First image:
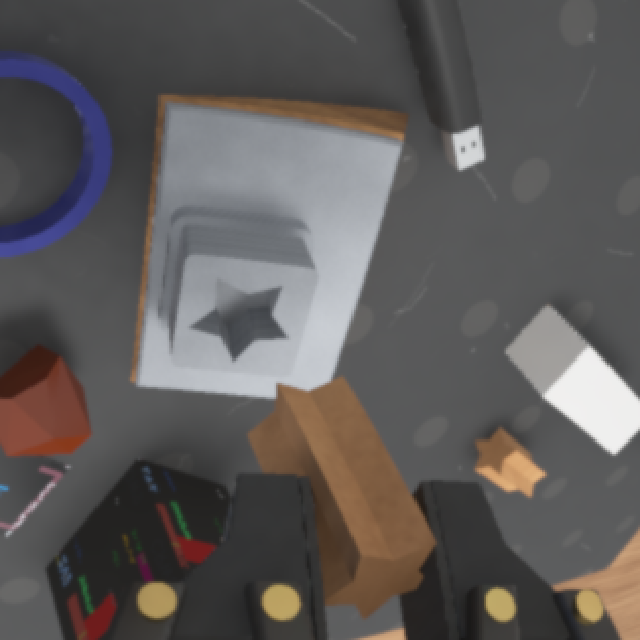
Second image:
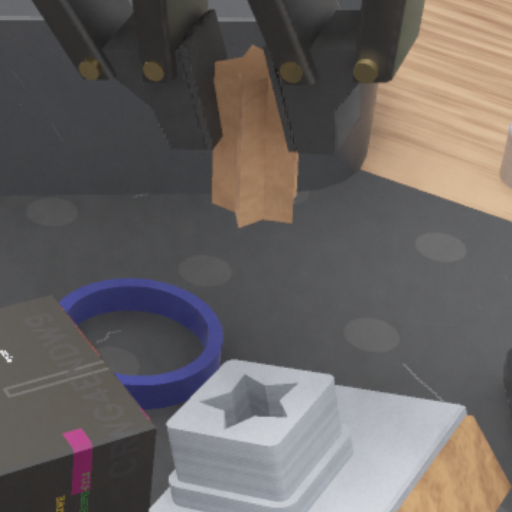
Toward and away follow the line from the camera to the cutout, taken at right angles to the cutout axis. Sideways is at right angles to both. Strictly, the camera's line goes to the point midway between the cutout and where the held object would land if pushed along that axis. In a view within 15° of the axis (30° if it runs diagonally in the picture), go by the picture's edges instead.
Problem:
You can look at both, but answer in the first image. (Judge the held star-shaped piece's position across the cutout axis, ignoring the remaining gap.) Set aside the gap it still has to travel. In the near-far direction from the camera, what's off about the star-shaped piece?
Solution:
It's too near the camera.
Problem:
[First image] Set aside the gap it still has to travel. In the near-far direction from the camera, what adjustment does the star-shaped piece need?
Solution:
Move it farther from the camera.
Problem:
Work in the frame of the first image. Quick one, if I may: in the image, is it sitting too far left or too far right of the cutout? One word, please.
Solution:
right
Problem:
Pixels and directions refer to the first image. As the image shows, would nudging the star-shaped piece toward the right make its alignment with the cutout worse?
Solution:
Yes
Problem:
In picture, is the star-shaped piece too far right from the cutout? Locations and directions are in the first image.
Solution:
Yes
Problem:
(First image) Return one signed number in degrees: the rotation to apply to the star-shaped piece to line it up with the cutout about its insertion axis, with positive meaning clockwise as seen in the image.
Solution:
5
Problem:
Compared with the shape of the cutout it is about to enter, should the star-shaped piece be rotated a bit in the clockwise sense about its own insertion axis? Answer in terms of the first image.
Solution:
Yes
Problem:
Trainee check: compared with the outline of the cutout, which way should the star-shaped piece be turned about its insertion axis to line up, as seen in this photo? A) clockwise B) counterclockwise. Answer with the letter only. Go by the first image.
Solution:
A
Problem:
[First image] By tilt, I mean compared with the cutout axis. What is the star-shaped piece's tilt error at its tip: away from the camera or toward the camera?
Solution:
The tip is off by 5° toward the camera.
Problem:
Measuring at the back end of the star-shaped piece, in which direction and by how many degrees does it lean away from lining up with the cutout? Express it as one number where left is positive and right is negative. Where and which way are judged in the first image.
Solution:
-11°
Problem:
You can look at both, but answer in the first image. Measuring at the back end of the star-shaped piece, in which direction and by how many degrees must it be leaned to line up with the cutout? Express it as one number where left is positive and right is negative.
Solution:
+11°
